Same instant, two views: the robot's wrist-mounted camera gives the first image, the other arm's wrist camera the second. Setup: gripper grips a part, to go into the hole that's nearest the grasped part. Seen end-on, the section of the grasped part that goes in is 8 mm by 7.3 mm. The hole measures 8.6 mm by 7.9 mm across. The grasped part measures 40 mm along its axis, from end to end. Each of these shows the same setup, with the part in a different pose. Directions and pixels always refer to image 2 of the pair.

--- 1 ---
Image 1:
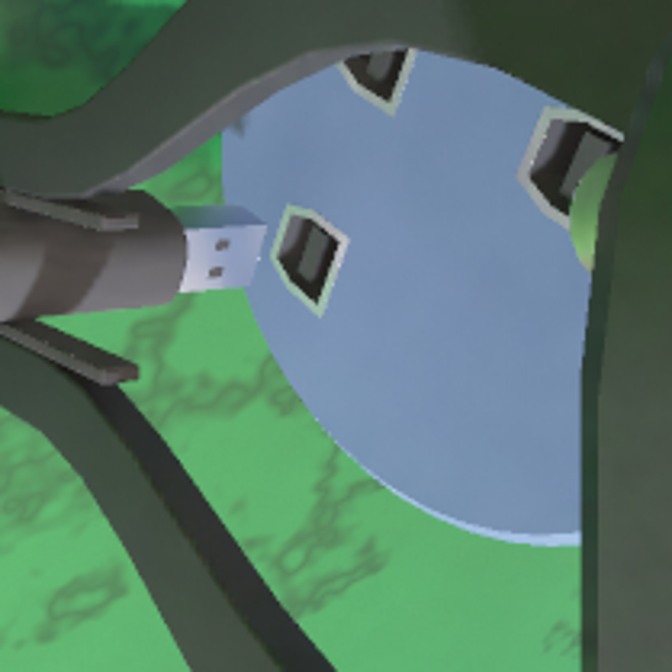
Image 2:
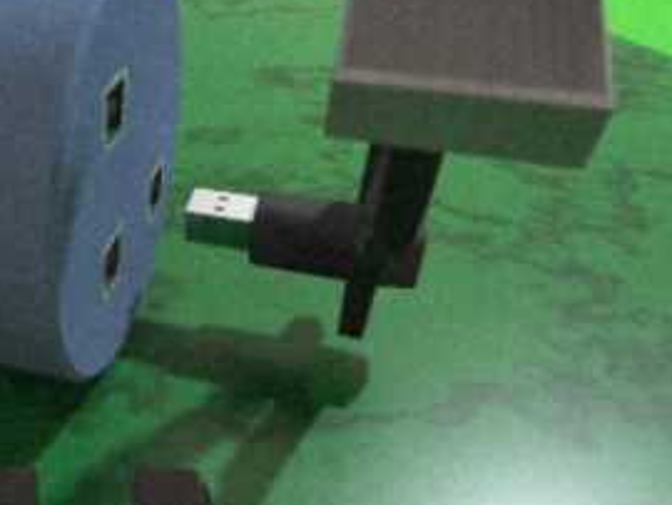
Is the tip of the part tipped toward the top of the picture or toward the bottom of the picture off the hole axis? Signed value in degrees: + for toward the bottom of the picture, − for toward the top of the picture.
0.0
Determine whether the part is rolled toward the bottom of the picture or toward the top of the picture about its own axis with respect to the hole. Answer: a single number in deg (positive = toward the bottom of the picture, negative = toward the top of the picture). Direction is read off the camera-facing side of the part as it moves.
3.8
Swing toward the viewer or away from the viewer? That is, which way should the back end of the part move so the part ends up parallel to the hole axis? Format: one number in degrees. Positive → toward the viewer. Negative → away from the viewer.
0.0
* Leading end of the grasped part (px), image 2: (188,216)
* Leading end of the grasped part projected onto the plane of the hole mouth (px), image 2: (154,210)

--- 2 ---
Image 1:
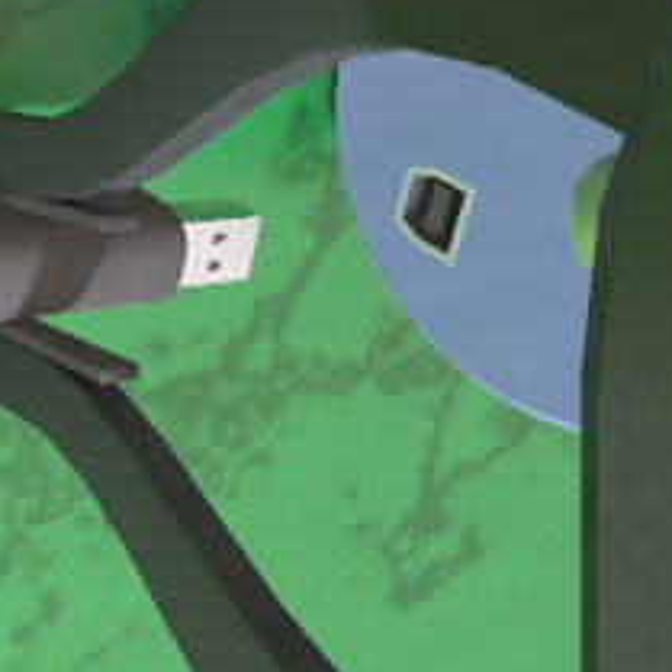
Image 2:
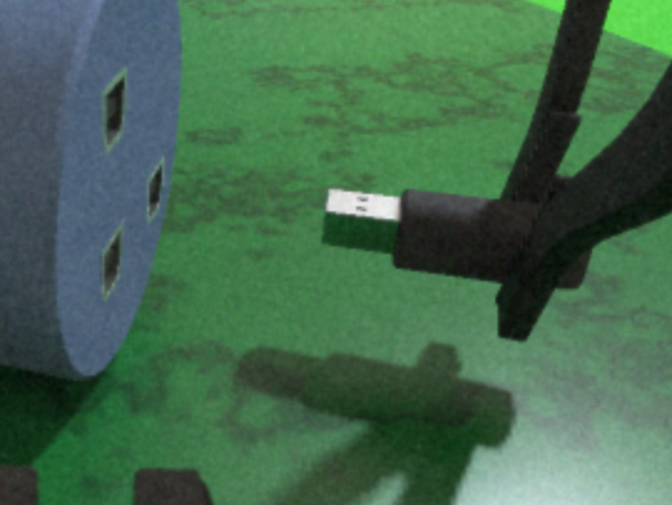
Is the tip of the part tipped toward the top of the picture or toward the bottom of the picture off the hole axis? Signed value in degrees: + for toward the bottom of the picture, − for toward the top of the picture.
1.4
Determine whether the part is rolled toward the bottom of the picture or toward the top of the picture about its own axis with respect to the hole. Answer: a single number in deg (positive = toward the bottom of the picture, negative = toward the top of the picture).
0.8
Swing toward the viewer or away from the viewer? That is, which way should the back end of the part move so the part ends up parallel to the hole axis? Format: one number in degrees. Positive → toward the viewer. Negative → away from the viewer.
-0.7
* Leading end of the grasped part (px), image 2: (324,218)
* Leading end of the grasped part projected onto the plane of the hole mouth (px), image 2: (156,192)
